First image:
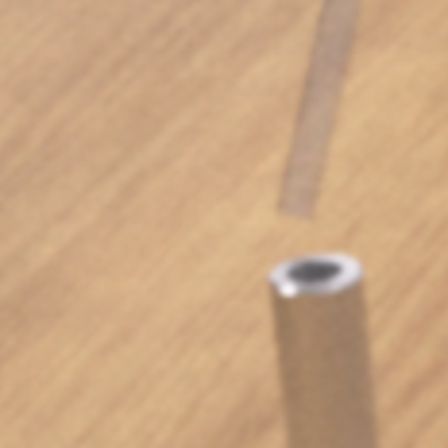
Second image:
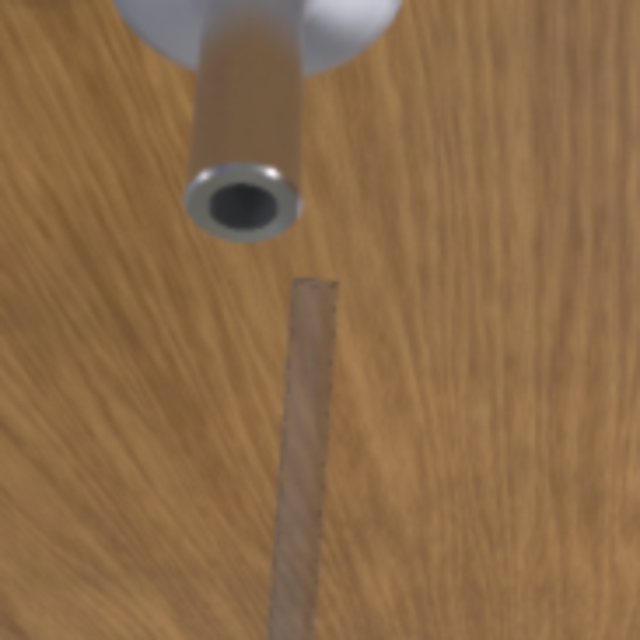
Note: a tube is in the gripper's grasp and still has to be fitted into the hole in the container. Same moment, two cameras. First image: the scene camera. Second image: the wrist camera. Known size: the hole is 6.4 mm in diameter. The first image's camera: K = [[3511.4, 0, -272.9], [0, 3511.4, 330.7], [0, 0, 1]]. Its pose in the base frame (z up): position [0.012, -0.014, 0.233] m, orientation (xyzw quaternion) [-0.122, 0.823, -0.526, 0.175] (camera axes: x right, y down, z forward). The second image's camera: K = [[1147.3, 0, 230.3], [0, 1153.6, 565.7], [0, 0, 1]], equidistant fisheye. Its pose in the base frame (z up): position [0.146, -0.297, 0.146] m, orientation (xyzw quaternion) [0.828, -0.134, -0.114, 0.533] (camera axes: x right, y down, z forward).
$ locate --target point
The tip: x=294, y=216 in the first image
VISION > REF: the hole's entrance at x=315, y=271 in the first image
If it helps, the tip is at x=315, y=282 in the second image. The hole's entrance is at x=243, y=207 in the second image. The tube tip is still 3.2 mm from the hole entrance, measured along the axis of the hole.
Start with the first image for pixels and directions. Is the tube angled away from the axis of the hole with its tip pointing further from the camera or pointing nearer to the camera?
Nearer

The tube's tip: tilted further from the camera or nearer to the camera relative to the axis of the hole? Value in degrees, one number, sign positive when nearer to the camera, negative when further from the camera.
23

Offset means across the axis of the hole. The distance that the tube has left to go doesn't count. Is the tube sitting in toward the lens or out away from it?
out

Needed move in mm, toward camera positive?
9.3 mm

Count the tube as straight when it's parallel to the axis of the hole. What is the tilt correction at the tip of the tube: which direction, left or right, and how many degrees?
Right, 18°

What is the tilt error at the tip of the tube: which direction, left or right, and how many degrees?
Left, 18°
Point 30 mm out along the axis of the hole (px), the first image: x=289, y=21
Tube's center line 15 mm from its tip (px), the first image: x=323, y=89
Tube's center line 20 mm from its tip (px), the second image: x=300, y=497
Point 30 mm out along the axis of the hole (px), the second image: x=227, y=504
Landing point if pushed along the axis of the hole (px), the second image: x=315, y=256
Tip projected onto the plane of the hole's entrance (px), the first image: x=297, y=241

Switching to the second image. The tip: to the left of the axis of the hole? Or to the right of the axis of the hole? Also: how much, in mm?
6.8 mm right

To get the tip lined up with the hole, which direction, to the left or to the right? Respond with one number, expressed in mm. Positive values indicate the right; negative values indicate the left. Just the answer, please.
-6.8
